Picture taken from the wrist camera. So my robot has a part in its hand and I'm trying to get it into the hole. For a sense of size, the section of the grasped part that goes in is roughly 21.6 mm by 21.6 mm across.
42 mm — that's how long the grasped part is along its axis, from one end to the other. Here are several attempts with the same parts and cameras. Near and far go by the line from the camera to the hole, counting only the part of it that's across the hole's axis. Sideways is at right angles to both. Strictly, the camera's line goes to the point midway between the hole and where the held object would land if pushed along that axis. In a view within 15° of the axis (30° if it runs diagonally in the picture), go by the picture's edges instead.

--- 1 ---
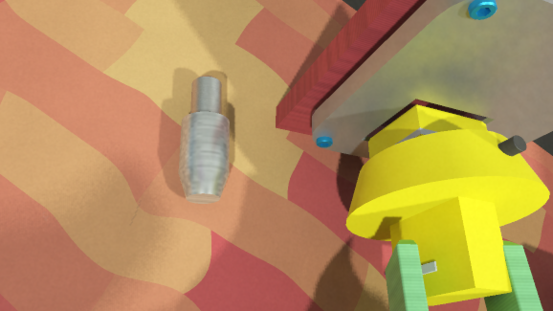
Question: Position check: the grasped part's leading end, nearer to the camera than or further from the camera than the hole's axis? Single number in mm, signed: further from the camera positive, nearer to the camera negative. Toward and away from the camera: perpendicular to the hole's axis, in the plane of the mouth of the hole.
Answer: -0.4
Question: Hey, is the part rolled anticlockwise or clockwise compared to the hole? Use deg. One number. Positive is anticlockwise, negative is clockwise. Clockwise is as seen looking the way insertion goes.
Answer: 0
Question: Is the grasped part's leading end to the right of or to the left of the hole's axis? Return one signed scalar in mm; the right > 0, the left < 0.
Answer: -0.2
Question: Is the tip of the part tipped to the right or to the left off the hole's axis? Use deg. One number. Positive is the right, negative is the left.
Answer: 0
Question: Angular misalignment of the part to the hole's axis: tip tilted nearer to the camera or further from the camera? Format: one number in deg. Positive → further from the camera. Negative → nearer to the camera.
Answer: 0
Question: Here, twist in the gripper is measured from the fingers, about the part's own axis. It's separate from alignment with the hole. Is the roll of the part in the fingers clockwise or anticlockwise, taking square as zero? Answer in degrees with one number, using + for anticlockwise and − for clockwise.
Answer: -25
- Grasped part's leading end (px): (424, 130)
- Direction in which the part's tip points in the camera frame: [0.02, -0.86, 0.51]

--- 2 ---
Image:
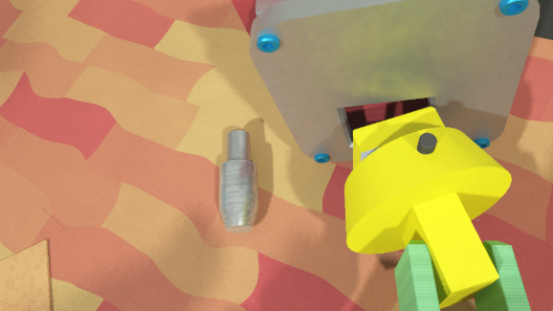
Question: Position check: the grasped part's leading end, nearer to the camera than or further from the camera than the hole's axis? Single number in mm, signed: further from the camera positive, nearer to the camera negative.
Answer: -0.2
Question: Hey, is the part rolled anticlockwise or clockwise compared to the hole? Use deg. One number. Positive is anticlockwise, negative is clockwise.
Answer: -8
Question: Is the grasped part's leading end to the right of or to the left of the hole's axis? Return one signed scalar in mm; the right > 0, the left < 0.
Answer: 0.0
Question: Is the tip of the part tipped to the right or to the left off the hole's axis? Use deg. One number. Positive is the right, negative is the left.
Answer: -16
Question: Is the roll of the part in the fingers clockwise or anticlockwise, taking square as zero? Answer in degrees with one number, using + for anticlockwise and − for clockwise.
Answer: 6
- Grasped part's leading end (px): (389, 136)
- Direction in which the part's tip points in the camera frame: [-0.26, -0.80, 0.54]

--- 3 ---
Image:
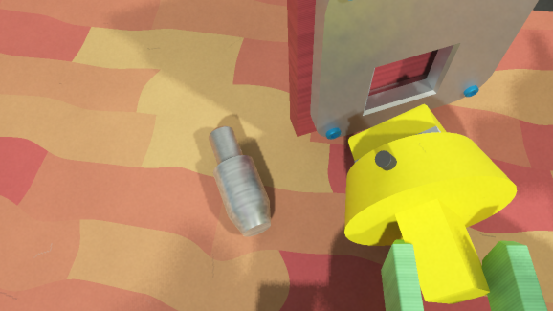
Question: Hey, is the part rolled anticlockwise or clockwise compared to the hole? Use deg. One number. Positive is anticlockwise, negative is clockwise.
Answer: 30
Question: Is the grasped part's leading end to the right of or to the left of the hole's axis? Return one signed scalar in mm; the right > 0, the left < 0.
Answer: -9.1
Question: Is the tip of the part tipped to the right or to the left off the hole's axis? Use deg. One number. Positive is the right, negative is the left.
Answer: 6
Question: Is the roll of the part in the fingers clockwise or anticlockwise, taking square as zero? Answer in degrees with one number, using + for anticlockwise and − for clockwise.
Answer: 30
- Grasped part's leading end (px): (398, 133)
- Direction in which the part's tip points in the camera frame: [-0.20, -0.83, 0.52]

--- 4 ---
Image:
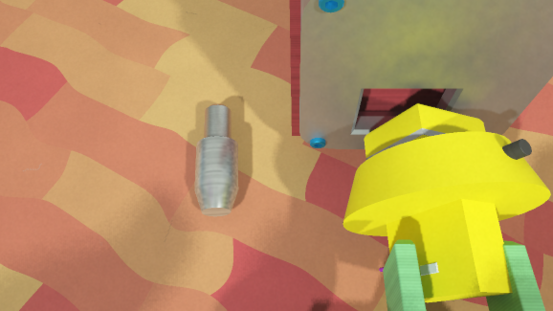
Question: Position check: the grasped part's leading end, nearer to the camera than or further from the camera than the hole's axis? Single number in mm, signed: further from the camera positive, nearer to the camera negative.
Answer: 3.4
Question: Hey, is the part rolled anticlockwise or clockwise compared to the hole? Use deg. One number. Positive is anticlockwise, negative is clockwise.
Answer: -28
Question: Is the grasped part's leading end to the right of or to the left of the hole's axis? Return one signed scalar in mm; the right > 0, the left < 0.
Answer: 4.2
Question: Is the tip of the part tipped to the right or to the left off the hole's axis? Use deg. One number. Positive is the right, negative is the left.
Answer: -1
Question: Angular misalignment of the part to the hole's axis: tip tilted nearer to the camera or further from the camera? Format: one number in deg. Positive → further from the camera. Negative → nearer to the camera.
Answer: -4
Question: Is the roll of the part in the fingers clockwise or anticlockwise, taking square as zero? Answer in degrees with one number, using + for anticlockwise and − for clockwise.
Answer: -28
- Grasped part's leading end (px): (420, 126)
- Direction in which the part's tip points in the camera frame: [-0.02, -0.89, 0.46]

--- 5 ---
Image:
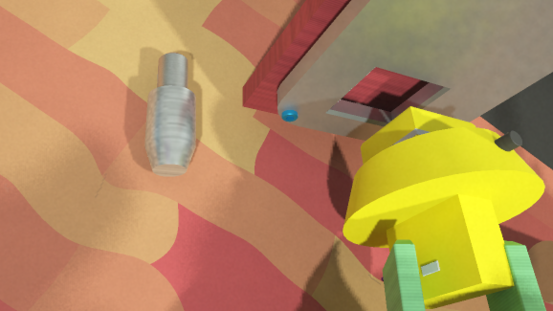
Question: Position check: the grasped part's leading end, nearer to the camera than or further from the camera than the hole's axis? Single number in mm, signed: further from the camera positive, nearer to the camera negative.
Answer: 3.7
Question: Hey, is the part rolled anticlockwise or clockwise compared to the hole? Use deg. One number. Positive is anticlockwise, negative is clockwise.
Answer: -1
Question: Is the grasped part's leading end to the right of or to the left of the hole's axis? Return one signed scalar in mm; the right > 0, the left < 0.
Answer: 6.1
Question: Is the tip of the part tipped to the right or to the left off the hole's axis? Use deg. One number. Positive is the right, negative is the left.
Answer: -2
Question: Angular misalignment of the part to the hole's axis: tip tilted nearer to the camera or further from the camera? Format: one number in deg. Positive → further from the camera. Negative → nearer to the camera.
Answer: 1
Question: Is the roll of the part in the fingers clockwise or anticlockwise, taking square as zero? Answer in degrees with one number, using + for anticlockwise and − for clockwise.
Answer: -28
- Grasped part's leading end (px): (415, 133)
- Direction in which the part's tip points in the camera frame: [-0.04, -0.83, 0.56]

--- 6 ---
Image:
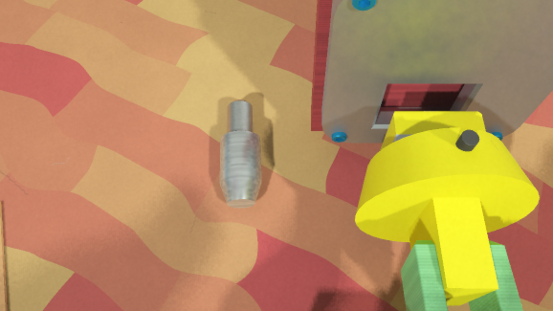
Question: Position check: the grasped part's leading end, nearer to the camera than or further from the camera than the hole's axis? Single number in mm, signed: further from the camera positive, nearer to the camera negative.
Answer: 0.0
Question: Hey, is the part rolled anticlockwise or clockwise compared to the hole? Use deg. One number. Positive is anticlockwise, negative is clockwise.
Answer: 0
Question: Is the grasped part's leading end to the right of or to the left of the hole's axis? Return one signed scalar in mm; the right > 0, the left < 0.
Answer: 0.0
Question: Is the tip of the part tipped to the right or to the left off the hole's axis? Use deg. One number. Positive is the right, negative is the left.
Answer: 0
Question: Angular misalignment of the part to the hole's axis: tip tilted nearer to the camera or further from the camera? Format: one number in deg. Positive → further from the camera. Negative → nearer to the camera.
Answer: 0
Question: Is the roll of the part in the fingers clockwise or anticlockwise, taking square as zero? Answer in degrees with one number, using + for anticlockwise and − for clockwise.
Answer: 0
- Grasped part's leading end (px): (426, 130)
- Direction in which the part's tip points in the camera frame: [0.02, -0.86, 0.51]

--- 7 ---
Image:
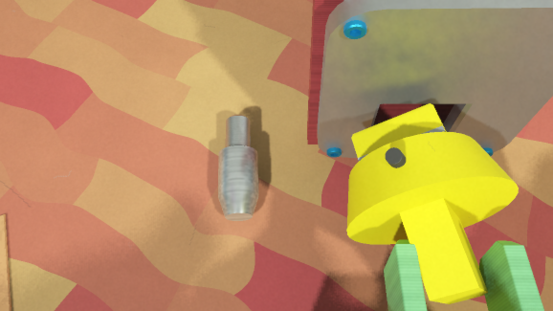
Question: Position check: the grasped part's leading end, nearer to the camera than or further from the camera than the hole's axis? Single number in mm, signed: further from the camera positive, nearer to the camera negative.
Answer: -7.3
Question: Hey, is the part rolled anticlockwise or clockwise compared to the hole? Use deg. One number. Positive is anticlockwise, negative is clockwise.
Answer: 26
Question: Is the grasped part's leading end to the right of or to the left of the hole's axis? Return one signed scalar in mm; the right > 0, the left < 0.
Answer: -4.0
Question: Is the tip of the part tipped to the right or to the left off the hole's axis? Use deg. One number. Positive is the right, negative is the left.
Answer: -12
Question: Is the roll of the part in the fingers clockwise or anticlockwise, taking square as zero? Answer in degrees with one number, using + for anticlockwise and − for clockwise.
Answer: 26
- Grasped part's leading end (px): (400, 132)
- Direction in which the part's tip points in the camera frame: [-0.19, -0.84, 0.51]

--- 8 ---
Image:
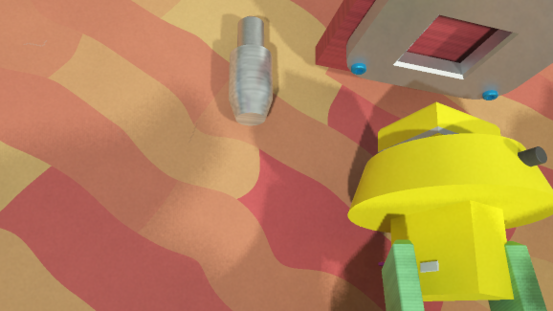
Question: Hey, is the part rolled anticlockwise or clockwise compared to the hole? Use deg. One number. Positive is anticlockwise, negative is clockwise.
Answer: -12
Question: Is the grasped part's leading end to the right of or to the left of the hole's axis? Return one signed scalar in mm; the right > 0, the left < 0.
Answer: -7.3
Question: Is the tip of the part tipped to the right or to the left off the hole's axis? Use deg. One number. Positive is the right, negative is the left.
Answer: 4
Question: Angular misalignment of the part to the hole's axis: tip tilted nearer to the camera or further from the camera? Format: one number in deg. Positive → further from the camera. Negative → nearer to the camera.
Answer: -1
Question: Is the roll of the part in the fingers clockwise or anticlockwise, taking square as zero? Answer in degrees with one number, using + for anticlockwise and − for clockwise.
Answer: -30
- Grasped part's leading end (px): (436, 127)
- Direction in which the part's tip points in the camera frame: [0.09, -0.89, 0.45]
